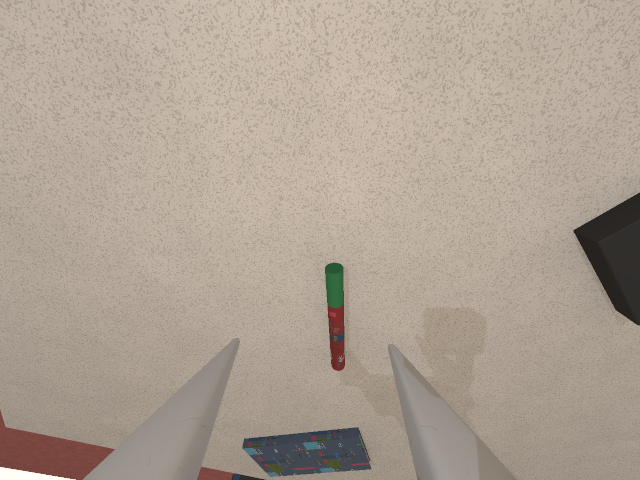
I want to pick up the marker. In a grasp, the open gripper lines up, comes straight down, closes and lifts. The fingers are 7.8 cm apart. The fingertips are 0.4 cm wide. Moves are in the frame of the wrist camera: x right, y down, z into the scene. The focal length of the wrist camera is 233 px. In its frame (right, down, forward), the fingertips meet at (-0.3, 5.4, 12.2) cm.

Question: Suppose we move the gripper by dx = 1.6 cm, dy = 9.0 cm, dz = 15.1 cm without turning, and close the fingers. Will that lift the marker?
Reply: Yes.
